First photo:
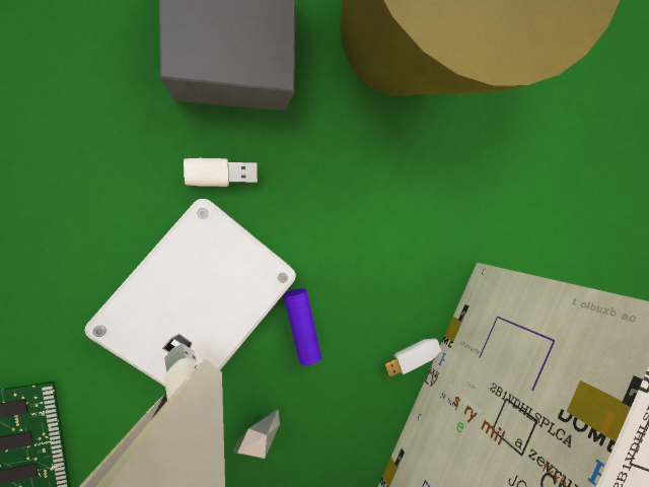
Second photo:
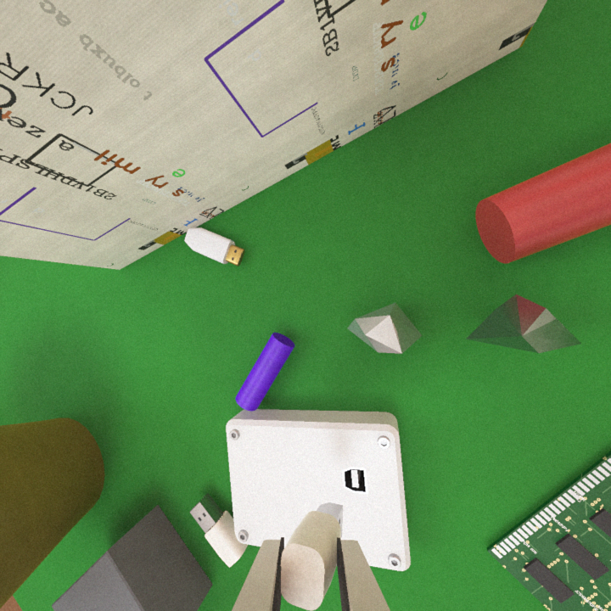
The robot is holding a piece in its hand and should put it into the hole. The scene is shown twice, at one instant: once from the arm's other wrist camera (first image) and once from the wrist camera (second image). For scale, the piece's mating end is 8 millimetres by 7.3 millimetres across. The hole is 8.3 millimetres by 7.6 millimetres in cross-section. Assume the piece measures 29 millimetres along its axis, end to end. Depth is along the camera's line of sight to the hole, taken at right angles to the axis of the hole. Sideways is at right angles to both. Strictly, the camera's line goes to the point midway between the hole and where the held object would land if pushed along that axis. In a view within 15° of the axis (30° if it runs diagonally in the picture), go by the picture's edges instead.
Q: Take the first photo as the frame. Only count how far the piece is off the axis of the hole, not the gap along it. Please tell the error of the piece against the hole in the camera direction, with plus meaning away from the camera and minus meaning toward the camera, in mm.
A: -5 mm
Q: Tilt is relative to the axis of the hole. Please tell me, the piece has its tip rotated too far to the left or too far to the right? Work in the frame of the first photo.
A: Too far to the left.
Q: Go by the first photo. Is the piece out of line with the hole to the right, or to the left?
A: right
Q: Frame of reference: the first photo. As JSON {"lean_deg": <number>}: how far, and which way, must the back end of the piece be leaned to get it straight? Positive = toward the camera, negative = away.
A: {"lean_deg": 5.1}
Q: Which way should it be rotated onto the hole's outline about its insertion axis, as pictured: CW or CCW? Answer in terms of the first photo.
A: CCW
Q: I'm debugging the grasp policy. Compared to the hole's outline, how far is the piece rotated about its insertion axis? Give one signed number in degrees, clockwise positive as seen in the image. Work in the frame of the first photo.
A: 4.7°
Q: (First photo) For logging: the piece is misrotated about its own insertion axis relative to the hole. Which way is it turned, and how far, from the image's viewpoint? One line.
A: clockwise 4.7 degrees
